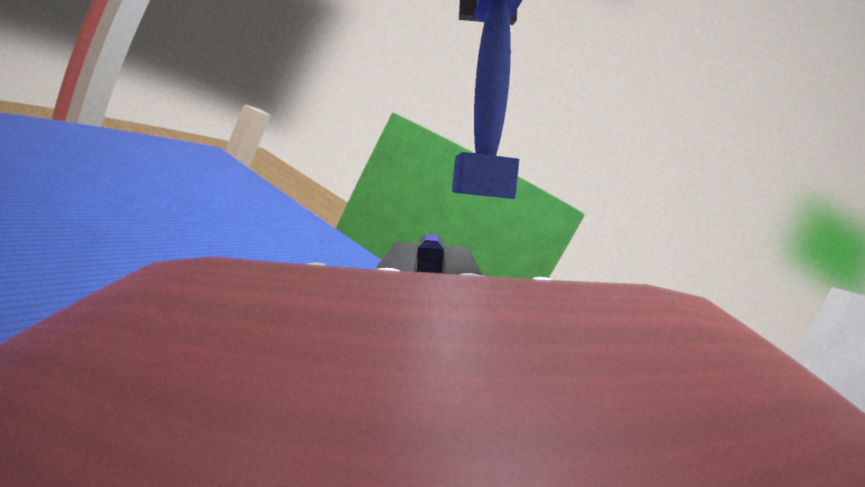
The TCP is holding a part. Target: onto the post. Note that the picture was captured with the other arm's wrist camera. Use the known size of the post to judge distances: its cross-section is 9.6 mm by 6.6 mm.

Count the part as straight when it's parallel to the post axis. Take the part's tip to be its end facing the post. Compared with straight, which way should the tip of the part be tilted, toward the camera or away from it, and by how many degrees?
Away from the camera, 9°
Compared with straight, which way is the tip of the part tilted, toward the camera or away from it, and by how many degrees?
Toward the camera, 9°
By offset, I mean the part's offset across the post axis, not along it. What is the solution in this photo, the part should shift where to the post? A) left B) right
A
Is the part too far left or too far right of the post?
right
